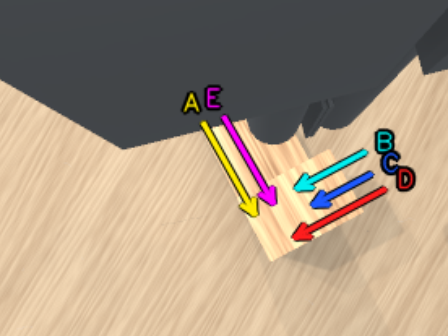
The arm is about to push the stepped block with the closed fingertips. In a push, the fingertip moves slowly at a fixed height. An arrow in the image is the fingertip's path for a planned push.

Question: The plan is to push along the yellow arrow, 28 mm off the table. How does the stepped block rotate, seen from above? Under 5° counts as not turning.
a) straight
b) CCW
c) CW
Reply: b
